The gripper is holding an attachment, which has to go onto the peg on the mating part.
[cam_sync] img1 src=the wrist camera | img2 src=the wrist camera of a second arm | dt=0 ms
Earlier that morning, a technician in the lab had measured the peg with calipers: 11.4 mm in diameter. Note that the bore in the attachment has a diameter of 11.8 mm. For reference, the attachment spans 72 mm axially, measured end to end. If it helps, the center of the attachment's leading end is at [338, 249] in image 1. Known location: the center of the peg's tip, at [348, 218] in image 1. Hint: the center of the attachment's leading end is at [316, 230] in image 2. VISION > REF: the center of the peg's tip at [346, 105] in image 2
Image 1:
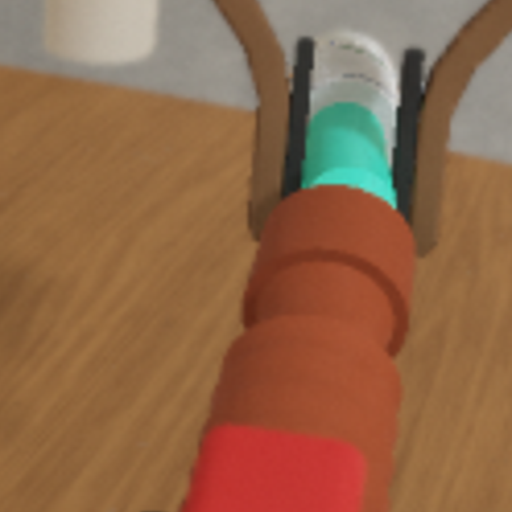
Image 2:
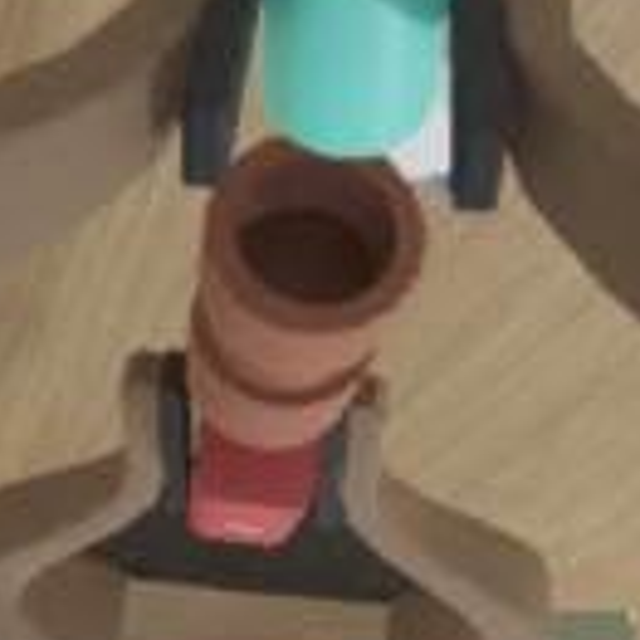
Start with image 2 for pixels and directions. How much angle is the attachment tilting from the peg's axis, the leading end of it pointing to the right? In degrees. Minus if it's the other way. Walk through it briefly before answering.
Leading end at [316, 230]
50 mm back along its center line: [263, 387]
If it were straight, that would be at [300, 489]
The difference has a component of 44.9 px to the left
At about 9.93 px/mm, that's 44.9 / 9.93 = 4.5 mm
Its back end leans asin(4.5 / 50) = 5° that way, so its leading end points to the right
Final answer: 5
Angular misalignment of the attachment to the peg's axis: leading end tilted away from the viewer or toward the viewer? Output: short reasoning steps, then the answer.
Leading end at [316, 230]
50 mm back along its center line: [263, 387]
If it were straight, that would be at [300, 489]
The difference has a component of 93.2 px away from the viewer
At about 8.54 px/mm, that's 93.2 / 8.54 = 10.9 mm
Its back end leans asin(10.9 / 50) = 13° that way, so its leading end points toward the viewer
Final answer: toward
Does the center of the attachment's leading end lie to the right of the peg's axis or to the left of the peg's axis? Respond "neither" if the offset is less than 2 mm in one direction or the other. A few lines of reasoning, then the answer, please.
Leading end at [316, 230], peg at [346, 105]
Gap along the axis ≈ 13.7 mm
Pushed straight on, it lands at [323, 118]
Its miss has a component of 21.9 px to the left
Scale that way ≈ 15.27 px/mm
Offset = 21.9 / 15.27 = 1.4 mm
Final answer: neither
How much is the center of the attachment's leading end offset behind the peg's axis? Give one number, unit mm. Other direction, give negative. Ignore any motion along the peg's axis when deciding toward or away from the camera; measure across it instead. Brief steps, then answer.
Image 2: leading end at [316, 230], peg at [346, 105]
Image 1: leading end at [338, 249], peg at [348, 218]
Let g be the gap along the axis, d the offset away from image 2's camera, and s the offset to the right in image 2
s ≈ -1.4 mm
In image 2 it looks 9.4 mm out along the axis: 0.62 g - 0.79 d - 0.01 s = 9.4
In image 1 it looks 3.2 mm out along the axis: 0.34 g + 0.93 d + 0.15 s = 3.2
Solving: g = 13.5 mm, d = -1.3 mm
Final answer: -1.3
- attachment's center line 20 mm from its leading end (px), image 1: [314, 366]
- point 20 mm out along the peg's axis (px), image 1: [351, 284]
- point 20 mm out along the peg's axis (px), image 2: [333, 262]
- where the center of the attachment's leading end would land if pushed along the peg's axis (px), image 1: [337, 207]
